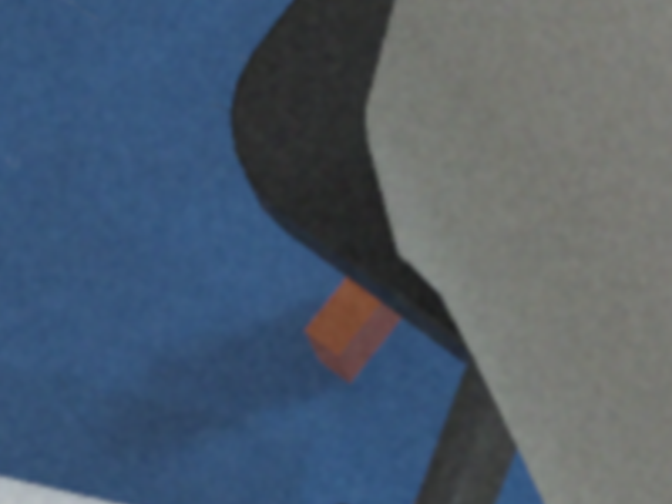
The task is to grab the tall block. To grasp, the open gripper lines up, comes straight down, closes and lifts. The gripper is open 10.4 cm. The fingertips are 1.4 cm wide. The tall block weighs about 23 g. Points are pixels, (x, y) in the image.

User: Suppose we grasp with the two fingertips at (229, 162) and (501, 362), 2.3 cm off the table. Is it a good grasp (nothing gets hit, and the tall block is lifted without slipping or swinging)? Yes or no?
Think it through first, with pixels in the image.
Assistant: Way in: clear.
The fingers overlap it by 4.1 cm from their tips.
Width at the pads: 1.4 cm
Once gripped, the pads press on it head-on.
Weight: about 23 g
Center of mass: (361, 315), 1.4 cm horizontally from the middle of where it's gripped
The pads can hold that.
Answer: Yes
